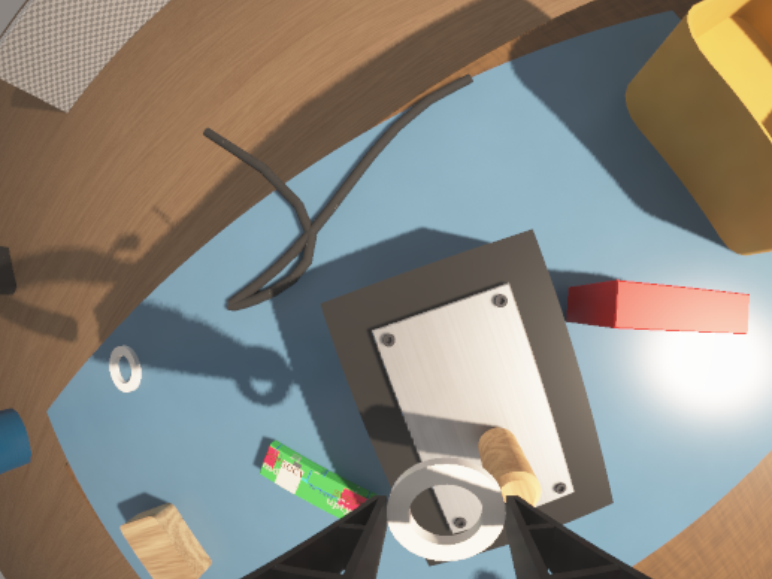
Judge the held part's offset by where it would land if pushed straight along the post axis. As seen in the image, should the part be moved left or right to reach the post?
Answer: Right
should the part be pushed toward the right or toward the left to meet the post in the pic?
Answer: toward the right
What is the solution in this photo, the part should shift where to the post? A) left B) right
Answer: B
